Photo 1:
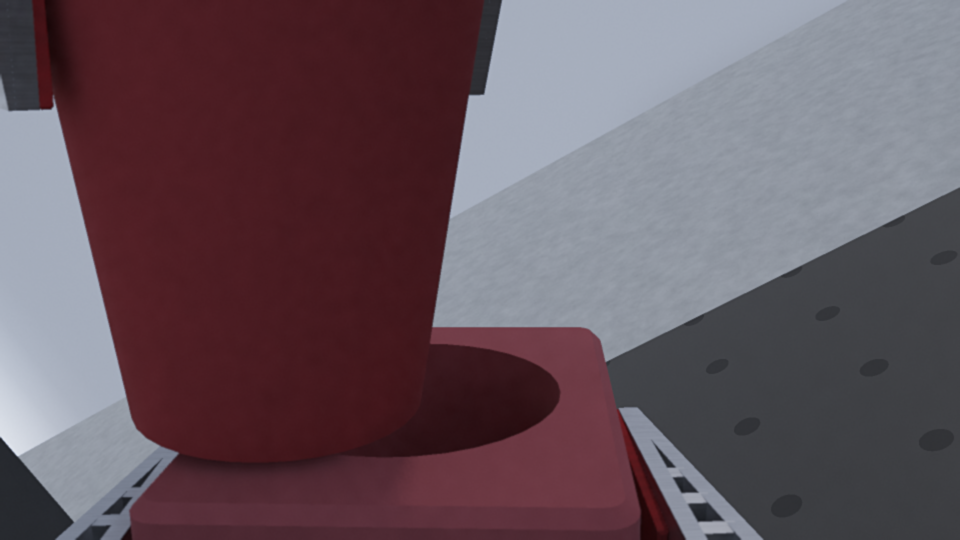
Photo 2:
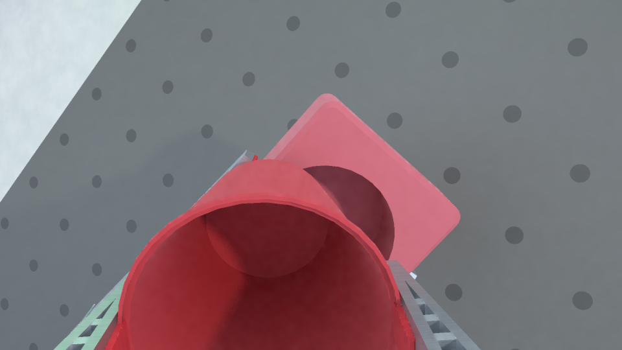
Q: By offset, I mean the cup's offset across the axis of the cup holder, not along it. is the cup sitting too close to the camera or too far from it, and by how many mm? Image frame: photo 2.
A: too close to the camera, 7.4 mm

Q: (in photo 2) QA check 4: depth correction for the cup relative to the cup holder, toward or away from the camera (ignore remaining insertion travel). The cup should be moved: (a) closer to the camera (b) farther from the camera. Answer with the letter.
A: b

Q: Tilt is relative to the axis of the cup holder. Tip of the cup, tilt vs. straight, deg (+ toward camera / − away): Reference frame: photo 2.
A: 3°

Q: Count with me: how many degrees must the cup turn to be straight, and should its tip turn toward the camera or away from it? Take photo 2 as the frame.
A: 3 degrees, away from the camera.

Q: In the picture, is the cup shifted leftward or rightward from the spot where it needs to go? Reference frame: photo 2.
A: It's shifted leftward.
